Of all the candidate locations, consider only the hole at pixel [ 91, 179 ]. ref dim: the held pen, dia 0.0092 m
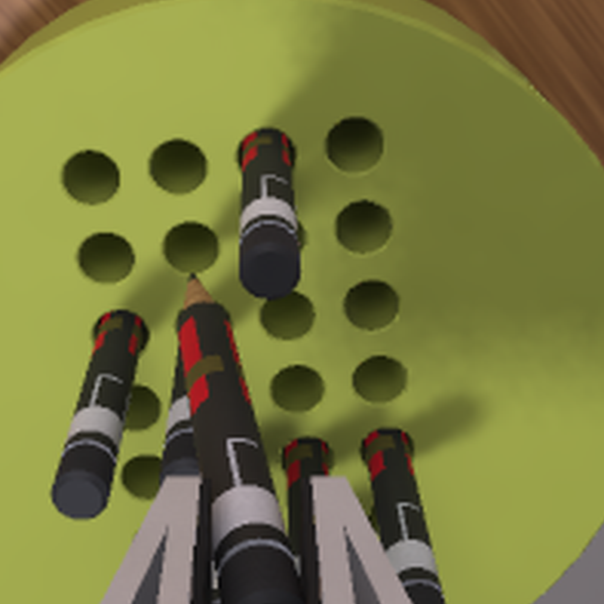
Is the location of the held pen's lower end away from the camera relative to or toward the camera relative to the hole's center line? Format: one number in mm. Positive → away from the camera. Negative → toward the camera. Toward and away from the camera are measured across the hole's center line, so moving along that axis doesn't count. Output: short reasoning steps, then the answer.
Leading end at (192, 274), hole at (91, 179)
Gap along the axis ≈ 10.0 mm
Pushed straight in, it lands at (195, 253)
Its miss has a component of 45.1 px away from the camera
Scale that way ≈ 4.72 px/mm
Offset = 45.1 / 4.72 = 9.6 mm
Answer: 9.6

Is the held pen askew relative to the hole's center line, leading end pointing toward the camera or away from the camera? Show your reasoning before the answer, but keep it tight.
Leading end at (192, 274)
50 mm back along its center line: (222, 416)
If it were straight, that would be at (172, 421)
The difference has a component of 15.0 px toward the camera
At about 6.06 px/mm, that's 15.0 / 6.06 = 2.5 mm
Its tail end leans asin(2.5 / 50) = 3° that way, so its leading end points away from the camera
Answer: away

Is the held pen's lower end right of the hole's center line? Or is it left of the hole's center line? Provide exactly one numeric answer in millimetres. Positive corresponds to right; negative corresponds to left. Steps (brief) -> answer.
Leading end at (192, 274), hole at (91, 179)
Gap along the axis ≈ 10.0 mm
Pushed straight in, it lands at (195, 253)
Its miss has a component of 119.9 px right
Scale that way ≈ 5.11 px/mm
Offset = 119.9 / 5.11 = 23.5 mm
Answer: 23.5
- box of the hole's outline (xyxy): [62, 151, 119, 205]
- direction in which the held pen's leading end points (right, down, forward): [-0.15, -0.30, 0.94]
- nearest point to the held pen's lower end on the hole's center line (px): (83, 197)
